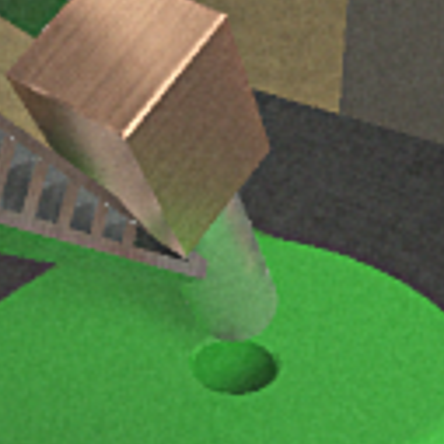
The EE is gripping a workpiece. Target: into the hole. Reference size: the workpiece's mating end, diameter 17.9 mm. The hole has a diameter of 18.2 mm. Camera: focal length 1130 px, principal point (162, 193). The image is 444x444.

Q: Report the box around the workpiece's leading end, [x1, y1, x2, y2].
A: [194, 264, 277, 341]
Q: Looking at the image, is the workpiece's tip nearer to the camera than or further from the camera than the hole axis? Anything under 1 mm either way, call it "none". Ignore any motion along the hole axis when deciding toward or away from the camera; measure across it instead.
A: none
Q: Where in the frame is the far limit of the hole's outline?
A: (235, 335)
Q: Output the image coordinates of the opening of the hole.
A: (234, 362)
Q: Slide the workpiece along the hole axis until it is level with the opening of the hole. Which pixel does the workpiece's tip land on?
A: (234, 362)
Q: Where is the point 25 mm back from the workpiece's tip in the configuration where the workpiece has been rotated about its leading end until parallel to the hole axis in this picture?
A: (237, 204)
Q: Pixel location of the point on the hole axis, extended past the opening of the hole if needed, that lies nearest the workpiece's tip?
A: (236, 302)
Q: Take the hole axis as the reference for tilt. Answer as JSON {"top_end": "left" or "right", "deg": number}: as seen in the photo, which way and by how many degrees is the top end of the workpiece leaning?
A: {"top_end": "left", "deg": 12}
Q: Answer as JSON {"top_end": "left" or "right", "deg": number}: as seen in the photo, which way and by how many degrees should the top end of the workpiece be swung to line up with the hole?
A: {"top_end": "right", "deg": 12}
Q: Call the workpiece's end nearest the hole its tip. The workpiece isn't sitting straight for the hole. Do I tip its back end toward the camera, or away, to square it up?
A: Away
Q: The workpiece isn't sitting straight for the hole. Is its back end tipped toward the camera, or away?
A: Toward
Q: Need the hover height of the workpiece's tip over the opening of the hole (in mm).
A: 16.8
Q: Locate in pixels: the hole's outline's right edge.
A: (276, 363)
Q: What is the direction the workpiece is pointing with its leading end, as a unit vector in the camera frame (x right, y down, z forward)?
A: [0.26, 0.50, 0.82]
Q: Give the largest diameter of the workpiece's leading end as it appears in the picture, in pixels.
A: 85
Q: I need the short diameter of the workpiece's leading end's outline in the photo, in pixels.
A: 75
